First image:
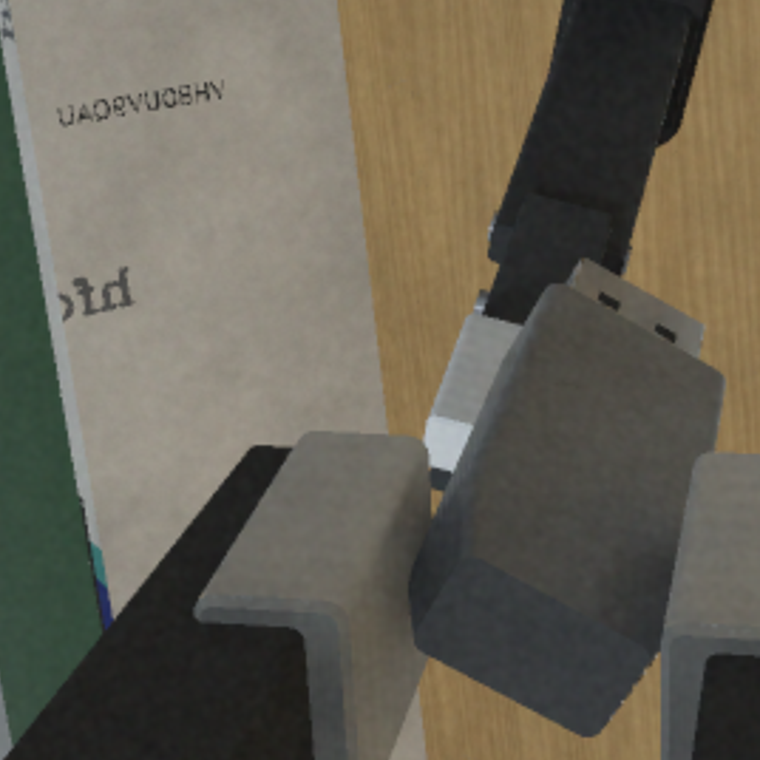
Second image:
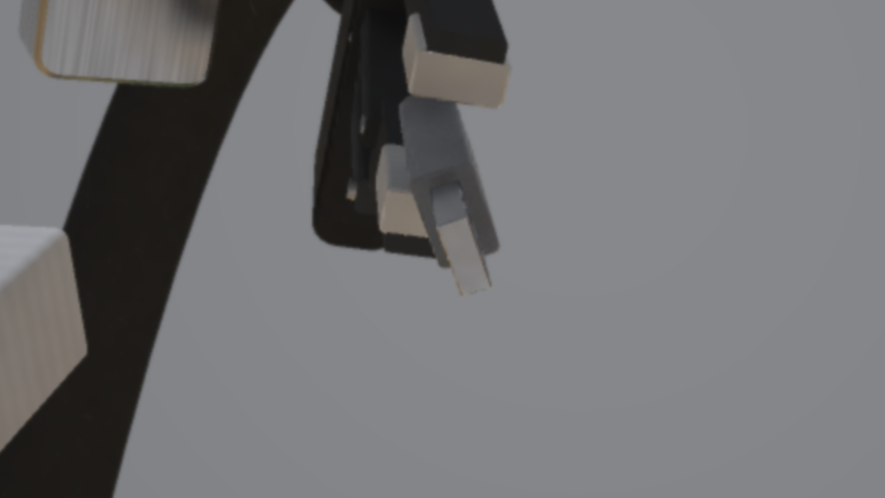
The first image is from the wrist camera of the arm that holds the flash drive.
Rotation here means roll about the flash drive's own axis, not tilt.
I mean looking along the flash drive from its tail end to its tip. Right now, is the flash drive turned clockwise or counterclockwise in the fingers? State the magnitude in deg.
Clockwise, 29.3°
